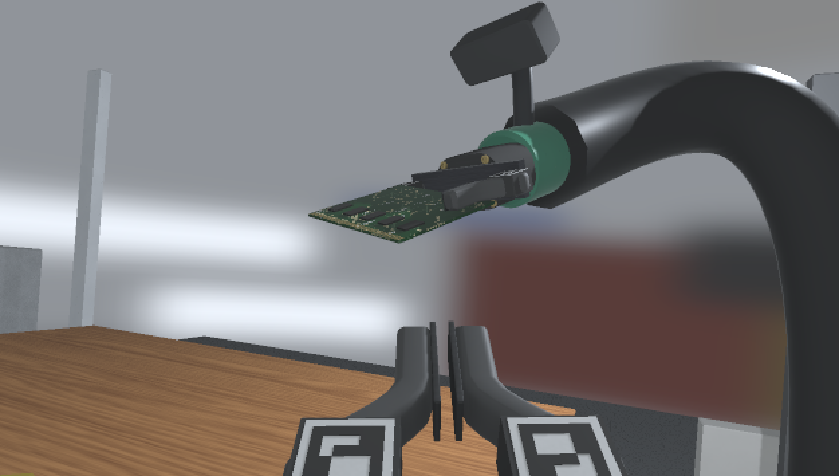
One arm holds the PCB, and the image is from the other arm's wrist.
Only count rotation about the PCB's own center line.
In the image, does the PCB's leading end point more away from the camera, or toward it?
Toward
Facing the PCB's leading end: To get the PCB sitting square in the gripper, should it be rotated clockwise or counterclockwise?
Counterclockwise
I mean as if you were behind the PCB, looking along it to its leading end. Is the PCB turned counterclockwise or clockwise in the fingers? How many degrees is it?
11.2° counterclockwise
